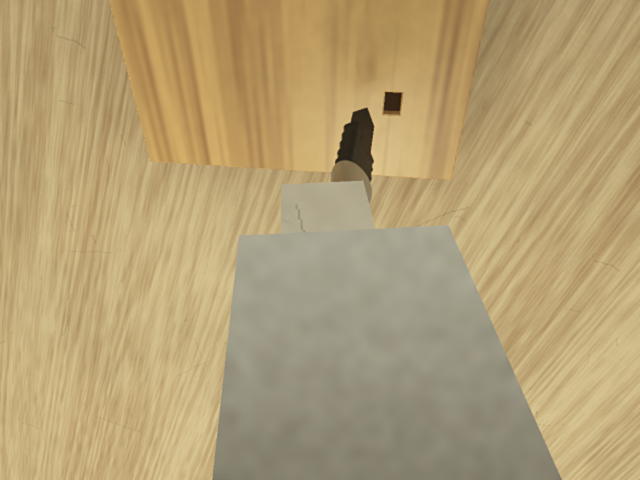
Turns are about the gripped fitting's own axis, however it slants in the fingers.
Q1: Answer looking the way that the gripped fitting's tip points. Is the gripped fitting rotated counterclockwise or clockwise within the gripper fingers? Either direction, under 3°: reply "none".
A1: Counterclockwise
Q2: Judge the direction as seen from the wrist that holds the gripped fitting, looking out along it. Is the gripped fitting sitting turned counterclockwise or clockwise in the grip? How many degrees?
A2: Counterclockwise, 23°
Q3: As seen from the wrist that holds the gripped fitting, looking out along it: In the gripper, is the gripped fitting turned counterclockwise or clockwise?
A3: Counterclockwise
